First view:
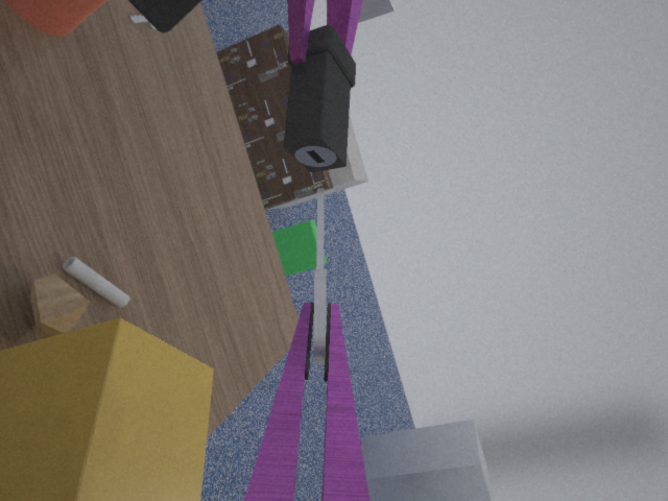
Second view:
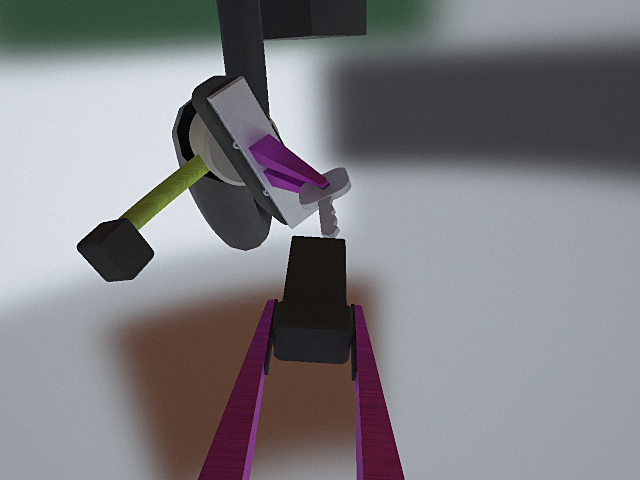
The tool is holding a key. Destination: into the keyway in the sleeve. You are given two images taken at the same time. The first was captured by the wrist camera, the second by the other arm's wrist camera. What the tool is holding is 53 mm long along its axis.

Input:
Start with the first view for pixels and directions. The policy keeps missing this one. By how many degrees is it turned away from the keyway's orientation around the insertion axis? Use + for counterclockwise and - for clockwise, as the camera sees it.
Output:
-28°

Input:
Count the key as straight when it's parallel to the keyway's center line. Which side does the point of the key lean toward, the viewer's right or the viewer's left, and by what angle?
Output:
The viewer's left, 3°

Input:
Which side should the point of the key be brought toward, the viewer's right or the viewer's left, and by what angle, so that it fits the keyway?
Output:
The viewer's right, 3°

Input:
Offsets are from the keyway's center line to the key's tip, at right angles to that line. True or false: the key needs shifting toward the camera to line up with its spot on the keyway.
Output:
True

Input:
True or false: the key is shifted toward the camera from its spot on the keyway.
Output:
False

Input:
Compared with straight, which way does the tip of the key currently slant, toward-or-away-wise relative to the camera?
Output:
Away from the camera

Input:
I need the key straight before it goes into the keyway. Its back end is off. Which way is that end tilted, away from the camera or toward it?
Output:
Toward the camera.
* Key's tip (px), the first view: x=320, y=190
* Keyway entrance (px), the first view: x=315, y=156
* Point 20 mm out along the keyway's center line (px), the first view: x=311, y=216
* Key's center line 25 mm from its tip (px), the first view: x=319, y=263
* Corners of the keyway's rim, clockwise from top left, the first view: x=305, y=151, x=313, y=150, x=325, y=161, x=317, y=163
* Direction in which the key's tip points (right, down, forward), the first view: [0.00, -0.91, 0.41]
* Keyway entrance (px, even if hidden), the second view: x=317, y=252
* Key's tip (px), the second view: x=331, y=236
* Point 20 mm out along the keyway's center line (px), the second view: x=320, y=218
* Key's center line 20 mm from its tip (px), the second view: x=327, y=210
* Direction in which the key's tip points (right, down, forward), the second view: [0.06, 0.53, -0.84]
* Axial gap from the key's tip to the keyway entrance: 9.3 mm
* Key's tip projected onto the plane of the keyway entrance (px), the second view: x=331, y=252
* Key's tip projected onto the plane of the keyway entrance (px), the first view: x=322, y=163

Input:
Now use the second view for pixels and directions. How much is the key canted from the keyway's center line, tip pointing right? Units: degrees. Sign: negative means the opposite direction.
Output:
5

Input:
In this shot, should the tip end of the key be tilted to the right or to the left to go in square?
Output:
It should be tilted to the left.
